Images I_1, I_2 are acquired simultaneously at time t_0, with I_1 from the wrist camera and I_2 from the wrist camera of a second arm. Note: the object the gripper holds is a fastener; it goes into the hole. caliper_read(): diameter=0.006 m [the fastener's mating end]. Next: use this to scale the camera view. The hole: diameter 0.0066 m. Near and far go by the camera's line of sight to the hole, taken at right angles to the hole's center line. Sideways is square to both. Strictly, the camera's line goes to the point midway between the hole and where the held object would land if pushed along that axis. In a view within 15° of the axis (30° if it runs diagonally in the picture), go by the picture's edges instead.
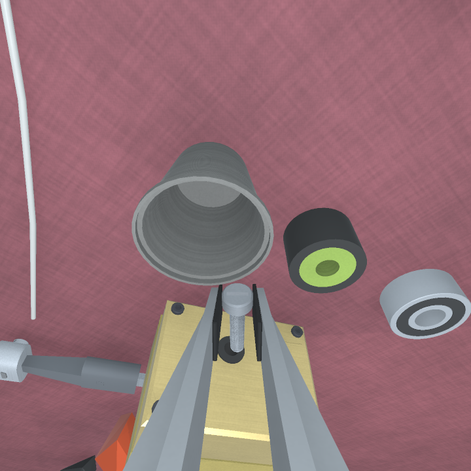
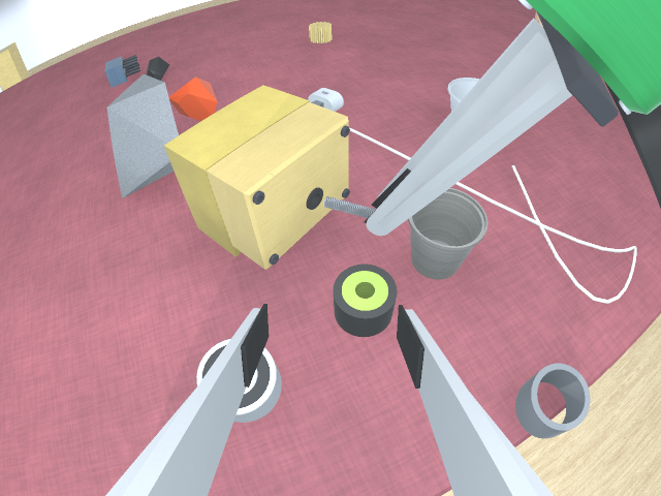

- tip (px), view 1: [237, 346]
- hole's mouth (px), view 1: [231, 348]
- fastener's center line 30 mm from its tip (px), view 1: [237, 300]
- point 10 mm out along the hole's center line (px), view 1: [238, 336]
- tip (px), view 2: [325, 201]
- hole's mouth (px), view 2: [315, 199]
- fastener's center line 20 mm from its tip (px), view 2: [362, 211]
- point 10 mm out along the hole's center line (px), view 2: [330, 207]
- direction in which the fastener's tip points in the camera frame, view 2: [-0.93, -0.27, 0.24]
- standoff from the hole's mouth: 0.007 m
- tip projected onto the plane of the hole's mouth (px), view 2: [314, 195]
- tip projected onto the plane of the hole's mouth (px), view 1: [232, 354]

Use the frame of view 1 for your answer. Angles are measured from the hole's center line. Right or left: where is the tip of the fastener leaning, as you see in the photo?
right

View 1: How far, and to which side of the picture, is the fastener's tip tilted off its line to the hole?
16° to the right

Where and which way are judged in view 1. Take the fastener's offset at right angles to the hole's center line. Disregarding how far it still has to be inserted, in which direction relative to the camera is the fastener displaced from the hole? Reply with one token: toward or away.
toward

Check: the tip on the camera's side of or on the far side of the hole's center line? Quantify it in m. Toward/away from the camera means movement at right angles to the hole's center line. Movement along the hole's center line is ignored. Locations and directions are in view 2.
camera's side, 0.002 m
